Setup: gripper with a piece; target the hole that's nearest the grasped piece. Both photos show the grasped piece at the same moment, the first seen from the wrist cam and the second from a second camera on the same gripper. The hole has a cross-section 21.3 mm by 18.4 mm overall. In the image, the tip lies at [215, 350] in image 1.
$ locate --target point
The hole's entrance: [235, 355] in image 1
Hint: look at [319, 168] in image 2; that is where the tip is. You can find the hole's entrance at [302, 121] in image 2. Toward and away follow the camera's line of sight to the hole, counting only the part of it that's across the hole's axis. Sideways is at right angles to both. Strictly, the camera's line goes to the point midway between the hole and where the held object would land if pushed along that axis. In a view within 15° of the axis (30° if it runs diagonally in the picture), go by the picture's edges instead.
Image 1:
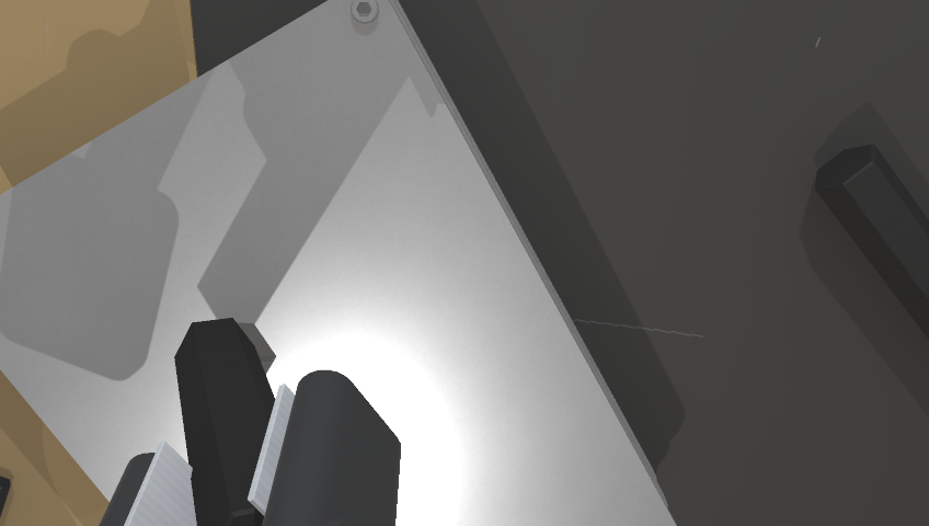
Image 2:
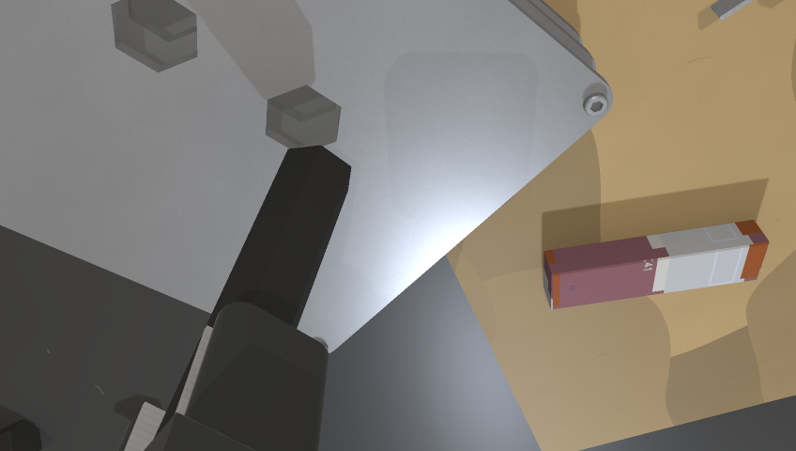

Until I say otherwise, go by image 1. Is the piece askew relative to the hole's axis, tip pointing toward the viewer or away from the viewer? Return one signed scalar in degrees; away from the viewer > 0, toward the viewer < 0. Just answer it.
13

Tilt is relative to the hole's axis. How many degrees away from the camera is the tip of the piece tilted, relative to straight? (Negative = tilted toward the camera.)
13°

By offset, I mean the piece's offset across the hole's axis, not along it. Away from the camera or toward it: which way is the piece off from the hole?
toward

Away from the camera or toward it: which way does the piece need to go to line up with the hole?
away

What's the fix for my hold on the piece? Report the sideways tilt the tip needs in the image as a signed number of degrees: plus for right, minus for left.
16°

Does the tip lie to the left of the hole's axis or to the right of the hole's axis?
left

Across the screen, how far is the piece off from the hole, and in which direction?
5 mm to the left
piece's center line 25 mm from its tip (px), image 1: [226, 394]
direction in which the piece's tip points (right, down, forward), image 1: [-0.36, -0.27, 0.89]
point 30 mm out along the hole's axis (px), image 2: [300, 196]
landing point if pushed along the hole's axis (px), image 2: [319, 140]
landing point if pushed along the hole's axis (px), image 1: [227, 330]
